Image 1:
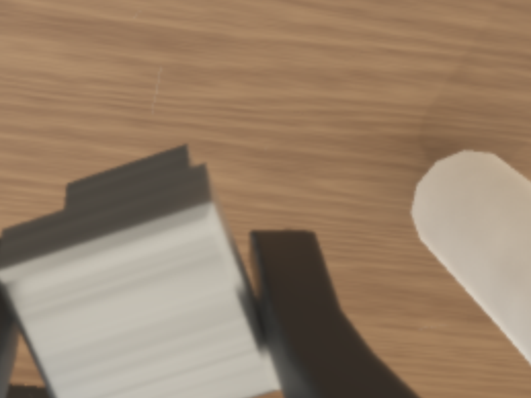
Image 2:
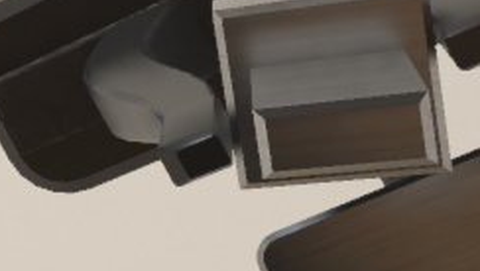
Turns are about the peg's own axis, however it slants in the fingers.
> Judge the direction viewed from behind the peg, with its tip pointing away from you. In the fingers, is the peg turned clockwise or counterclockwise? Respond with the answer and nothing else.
counterclockwise

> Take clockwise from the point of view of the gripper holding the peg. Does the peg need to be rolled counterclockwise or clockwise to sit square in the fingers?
clockwise
